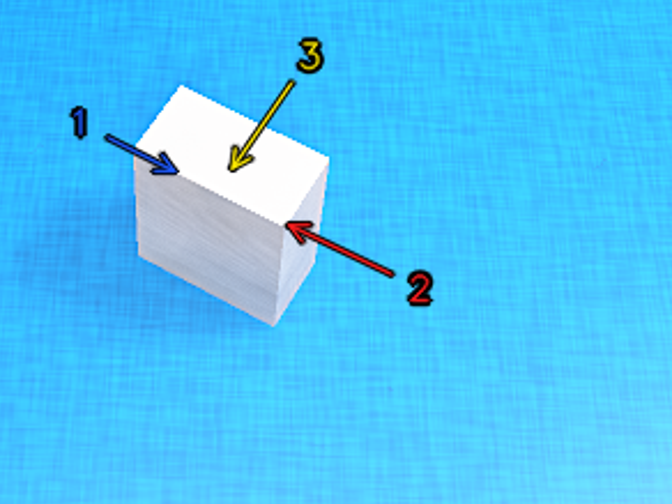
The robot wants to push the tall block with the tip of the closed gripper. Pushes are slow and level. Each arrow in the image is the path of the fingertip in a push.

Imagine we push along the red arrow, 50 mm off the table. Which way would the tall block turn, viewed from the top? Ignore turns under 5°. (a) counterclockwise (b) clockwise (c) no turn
c

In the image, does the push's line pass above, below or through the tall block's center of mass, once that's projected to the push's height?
Through it

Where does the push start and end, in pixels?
From (391, 274) to (289, 225)
